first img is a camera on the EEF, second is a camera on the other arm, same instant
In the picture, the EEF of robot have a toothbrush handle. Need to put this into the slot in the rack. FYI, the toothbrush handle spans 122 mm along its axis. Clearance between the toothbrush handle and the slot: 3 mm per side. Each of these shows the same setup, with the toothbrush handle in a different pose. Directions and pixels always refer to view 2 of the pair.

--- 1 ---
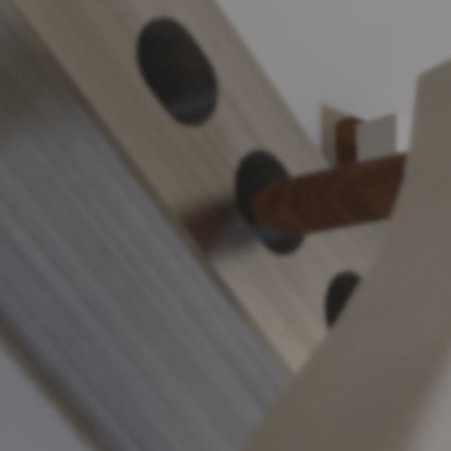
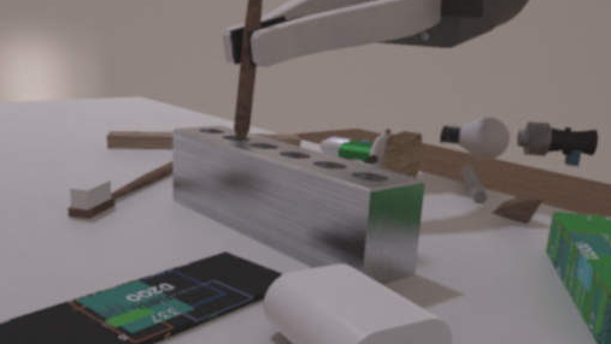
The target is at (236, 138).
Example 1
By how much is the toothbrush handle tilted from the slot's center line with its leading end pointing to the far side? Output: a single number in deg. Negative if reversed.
-3.2
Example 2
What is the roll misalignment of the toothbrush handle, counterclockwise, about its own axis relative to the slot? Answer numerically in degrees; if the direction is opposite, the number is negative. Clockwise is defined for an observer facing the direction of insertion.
11.5
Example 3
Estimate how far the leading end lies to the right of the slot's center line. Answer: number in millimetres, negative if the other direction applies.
2.0
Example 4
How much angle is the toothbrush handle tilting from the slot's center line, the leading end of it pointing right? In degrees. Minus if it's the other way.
-4.3
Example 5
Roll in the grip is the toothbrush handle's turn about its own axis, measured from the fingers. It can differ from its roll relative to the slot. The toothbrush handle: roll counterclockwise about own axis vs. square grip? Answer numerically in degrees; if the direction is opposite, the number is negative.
3.1
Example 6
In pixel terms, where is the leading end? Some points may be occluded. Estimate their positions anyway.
(240, 137)
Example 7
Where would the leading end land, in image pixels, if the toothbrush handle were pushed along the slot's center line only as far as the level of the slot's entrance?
(240, 137)
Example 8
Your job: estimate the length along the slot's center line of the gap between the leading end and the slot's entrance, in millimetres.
0.3 mm

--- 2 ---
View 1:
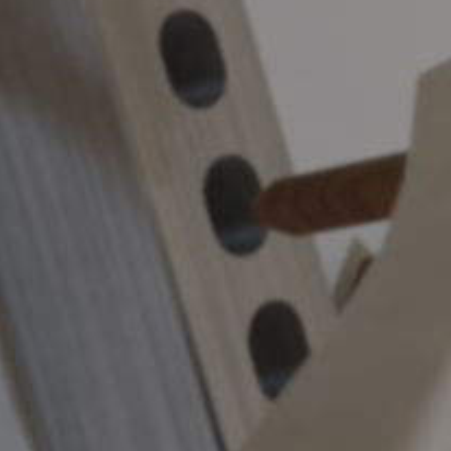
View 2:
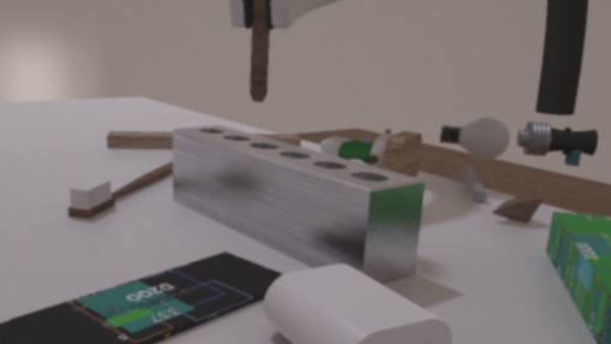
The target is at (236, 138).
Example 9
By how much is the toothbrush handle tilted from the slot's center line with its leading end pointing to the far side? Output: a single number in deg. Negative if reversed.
0.0
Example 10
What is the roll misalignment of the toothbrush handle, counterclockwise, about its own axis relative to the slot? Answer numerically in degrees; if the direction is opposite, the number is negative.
32.8
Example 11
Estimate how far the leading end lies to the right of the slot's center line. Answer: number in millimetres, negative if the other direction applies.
9.5
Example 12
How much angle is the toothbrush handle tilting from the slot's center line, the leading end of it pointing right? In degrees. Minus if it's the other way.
0.0
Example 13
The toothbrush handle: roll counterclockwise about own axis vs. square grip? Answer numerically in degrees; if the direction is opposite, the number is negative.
0.0
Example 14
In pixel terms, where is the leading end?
(258, 101)
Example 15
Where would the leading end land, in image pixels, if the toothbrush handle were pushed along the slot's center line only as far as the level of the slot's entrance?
(256, 136)
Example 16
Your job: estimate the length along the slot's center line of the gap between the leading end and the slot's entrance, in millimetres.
16.5 mm
